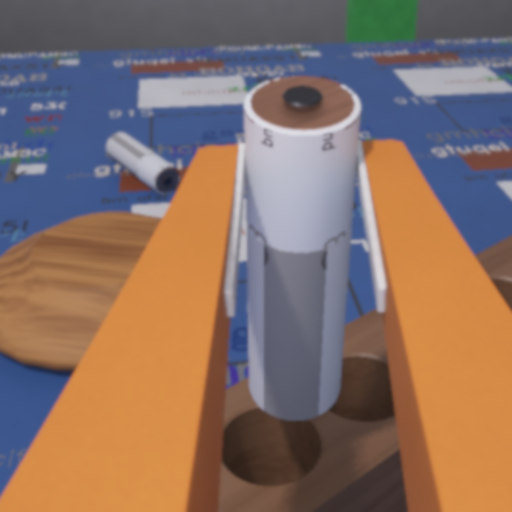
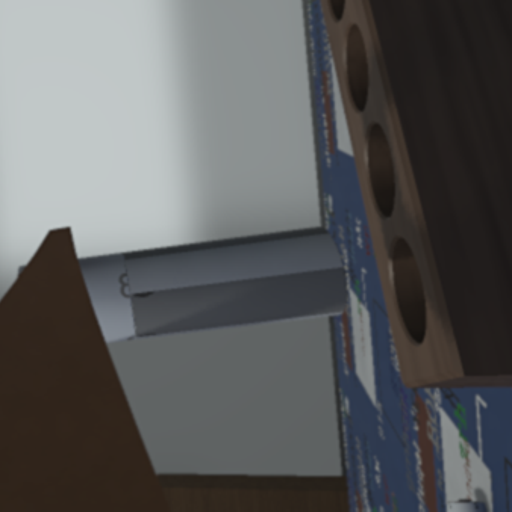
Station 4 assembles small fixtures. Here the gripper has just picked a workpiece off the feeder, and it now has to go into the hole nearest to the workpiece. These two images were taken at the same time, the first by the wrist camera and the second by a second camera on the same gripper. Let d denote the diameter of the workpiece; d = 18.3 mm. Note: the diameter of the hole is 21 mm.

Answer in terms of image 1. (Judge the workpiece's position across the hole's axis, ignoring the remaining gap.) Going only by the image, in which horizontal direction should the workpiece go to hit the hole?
Leftward
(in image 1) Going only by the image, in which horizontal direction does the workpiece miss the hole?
Rightward
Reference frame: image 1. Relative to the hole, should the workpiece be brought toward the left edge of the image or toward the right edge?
It should be brought toward the left edge.
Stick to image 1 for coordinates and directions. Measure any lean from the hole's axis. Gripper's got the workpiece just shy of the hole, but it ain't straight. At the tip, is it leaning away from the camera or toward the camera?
Away
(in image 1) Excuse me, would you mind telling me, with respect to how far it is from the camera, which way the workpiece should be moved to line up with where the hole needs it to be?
Nearer the camera
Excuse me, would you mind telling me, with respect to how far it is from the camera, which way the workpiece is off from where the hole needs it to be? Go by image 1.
Too far from the camera
